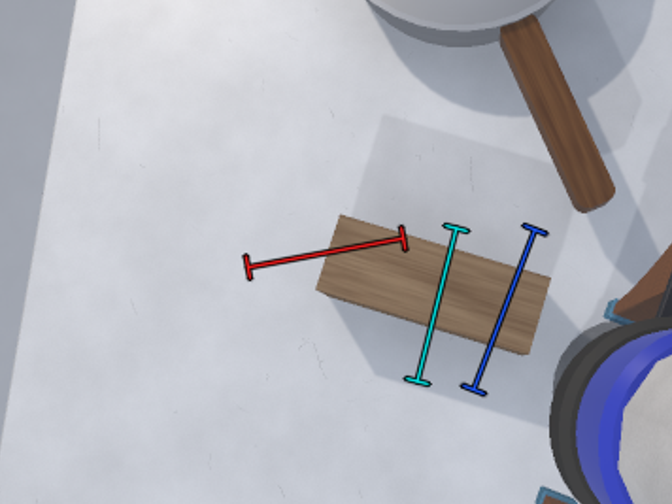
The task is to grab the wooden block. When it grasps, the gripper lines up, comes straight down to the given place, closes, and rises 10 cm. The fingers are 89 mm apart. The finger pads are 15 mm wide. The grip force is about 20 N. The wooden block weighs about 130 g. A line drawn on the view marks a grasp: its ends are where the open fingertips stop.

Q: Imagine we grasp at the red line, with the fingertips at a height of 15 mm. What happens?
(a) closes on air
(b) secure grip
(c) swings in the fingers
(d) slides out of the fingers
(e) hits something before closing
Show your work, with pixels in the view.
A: Open fingertips: [248, 267] and [403, 238]
Way in: a finger hits the wooden block at [404, 244].
Answer: e
